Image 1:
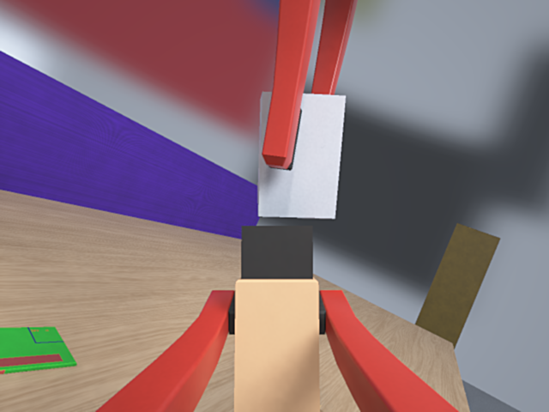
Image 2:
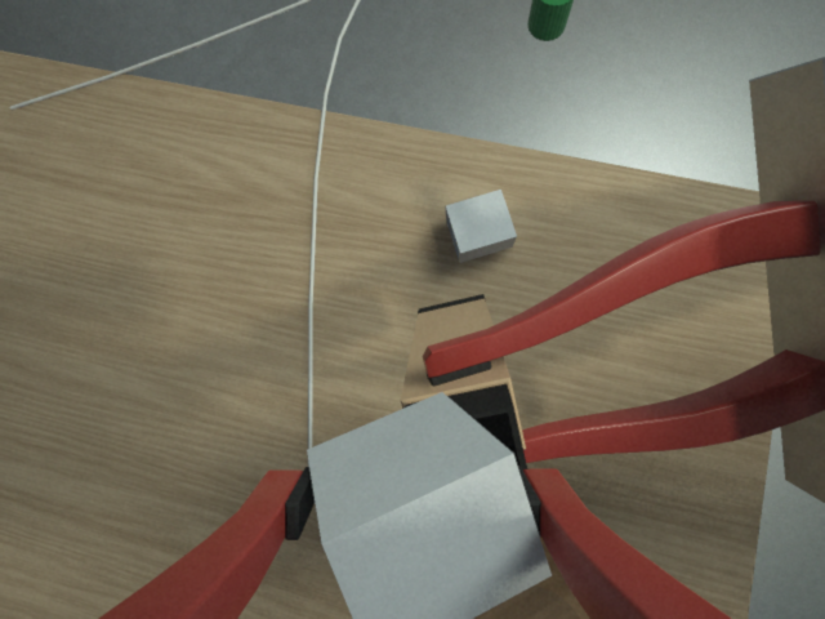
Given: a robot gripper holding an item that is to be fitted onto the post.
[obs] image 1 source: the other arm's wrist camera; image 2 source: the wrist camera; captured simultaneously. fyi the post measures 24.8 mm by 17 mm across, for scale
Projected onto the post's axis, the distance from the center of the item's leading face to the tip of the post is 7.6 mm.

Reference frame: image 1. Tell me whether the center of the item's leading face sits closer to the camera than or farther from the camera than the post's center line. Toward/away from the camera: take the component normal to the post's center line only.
farther

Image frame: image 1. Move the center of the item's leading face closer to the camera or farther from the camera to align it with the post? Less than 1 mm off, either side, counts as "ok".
closer

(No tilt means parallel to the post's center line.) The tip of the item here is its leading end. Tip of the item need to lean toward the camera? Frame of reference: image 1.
Yes

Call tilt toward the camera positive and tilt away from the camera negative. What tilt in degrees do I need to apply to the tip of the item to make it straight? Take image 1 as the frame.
+20°

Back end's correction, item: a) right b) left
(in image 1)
b

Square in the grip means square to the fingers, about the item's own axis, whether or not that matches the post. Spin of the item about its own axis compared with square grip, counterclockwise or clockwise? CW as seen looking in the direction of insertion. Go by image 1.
counterclockwise

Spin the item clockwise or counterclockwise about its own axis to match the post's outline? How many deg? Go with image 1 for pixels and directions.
4 degrees clockwise
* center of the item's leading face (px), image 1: [291, 205]
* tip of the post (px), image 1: [277, 227]
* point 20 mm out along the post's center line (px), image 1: [277, 156]
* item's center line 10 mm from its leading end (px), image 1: [293, 174]
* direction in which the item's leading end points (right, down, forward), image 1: [-0.04, 0.97, 0.24]
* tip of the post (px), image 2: [465, 453]
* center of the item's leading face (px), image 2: [393, 465]
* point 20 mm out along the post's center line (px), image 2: [469, 510]
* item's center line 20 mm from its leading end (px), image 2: [420, 514]
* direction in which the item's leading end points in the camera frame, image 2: [-0.27, -0.11, 0.96]
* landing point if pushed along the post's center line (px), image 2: [396, 446]
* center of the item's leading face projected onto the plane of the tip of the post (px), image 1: [291, 229]

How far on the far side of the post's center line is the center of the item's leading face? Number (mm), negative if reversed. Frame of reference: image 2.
0
